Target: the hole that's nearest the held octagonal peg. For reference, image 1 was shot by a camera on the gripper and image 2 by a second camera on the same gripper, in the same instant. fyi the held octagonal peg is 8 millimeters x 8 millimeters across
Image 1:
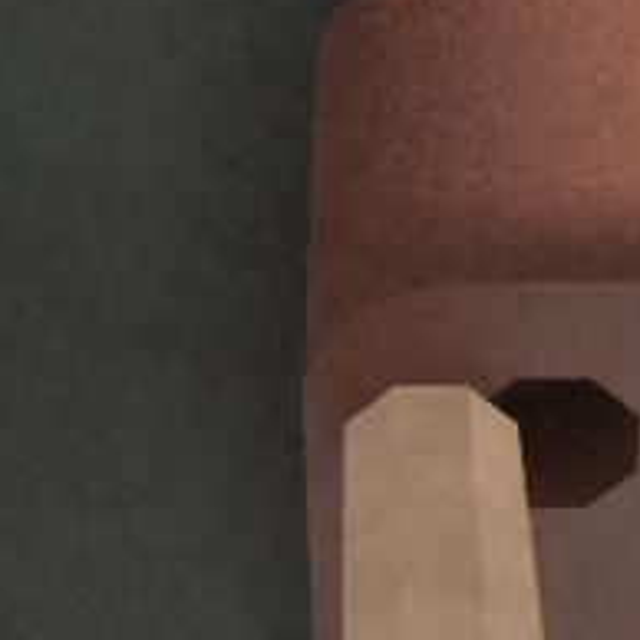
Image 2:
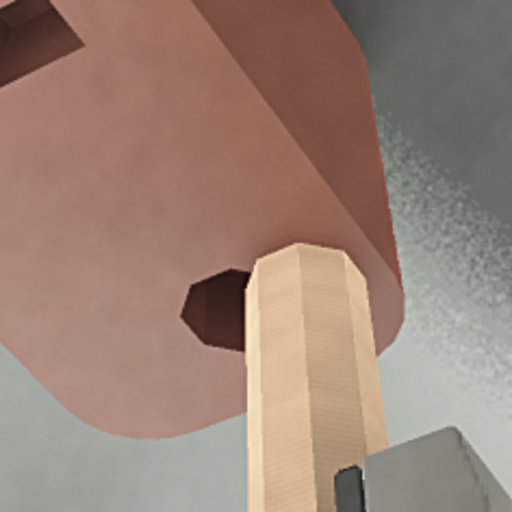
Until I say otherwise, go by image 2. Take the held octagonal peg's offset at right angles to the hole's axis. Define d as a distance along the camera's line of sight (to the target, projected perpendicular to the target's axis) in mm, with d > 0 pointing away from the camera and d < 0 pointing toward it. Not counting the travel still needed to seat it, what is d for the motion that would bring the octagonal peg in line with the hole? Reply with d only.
2.9

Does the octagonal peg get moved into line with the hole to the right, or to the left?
left
